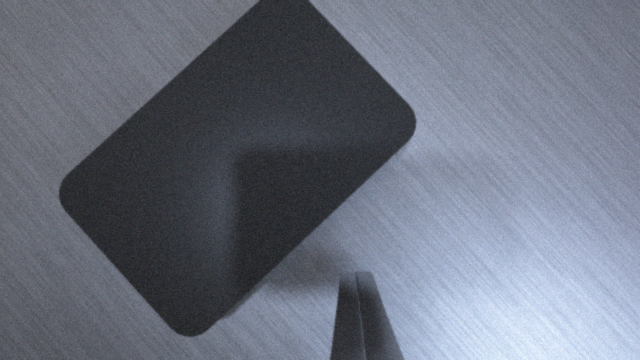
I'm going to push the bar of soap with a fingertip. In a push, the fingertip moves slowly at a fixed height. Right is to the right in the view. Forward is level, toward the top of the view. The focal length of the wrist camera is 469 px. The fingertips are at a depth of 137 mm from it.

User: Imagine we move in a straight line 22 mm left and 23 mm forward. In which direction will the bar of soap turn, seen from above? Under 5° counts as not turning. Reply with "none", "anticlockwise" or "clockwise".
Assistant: none
